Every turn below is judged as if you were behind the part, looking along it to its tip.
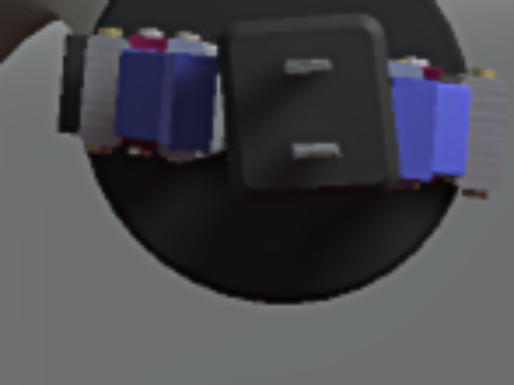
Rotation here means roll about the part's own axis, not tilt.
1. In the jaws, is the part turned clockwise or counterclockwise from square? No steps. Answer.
Clockwise
